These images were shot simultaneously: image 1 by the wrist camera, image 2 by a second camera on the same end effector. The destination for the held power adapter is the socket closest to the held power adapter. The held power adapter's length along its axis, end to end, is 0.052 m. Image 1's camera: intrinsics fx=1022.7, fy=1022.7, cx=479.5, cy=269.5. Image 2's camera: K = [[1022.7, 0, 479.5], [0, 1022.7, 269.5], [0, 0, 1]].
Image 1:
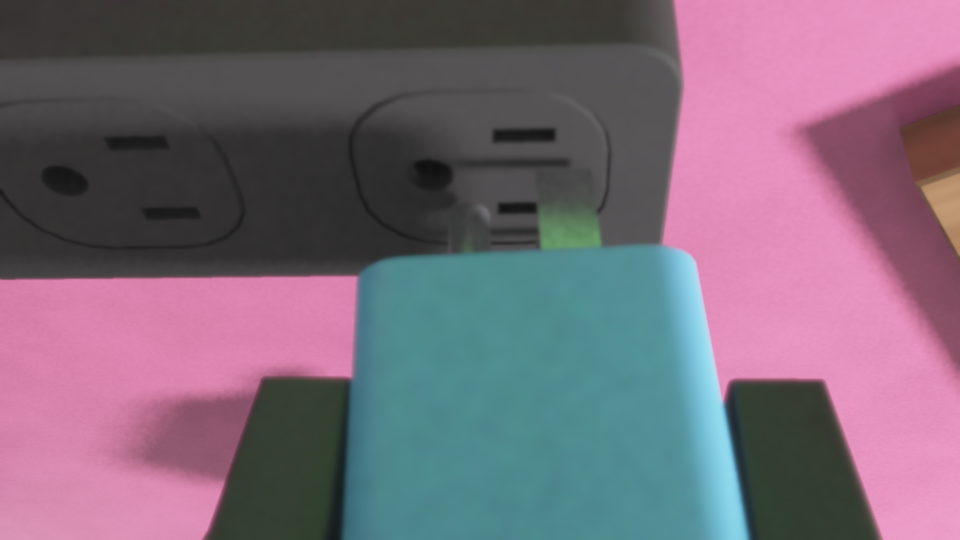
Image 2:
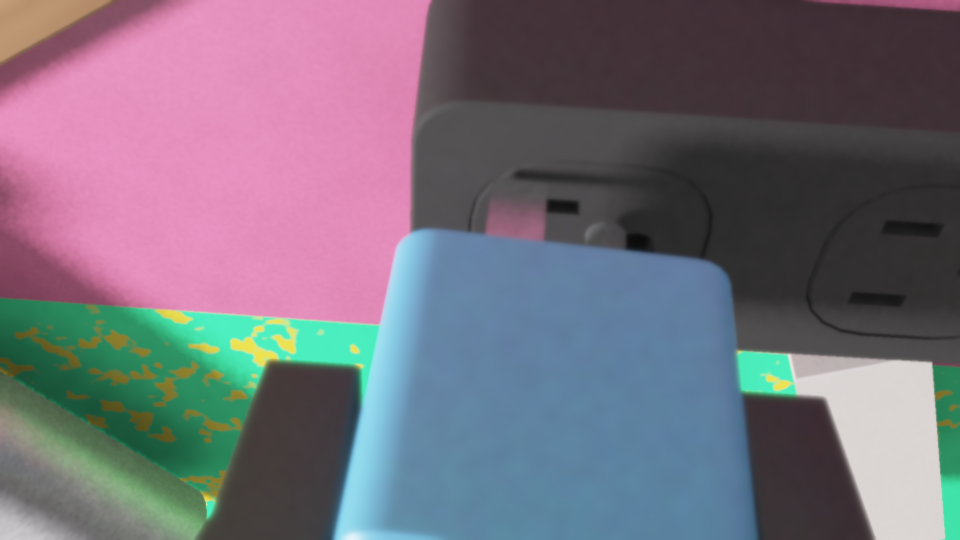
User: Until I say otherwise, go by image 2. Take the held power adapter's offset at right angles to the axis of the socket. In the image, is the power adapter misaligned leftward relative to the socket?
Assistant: Yes
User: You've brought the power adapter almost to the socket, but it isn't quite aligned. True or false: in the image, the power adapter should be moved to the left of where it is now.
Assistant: False
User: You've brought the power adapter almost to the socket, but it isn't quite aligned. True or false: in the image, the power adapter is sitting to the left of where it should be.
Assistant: True
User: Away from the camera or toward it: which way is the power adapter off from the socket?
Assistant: toward
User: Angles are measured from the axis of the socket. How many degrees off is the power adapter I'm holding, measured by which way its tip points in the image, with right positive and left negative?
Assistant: 3°
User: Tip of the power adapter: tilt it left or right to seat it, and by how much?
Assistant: Left by 3°
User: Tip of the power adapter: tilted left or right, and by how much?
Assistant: Right by 3°
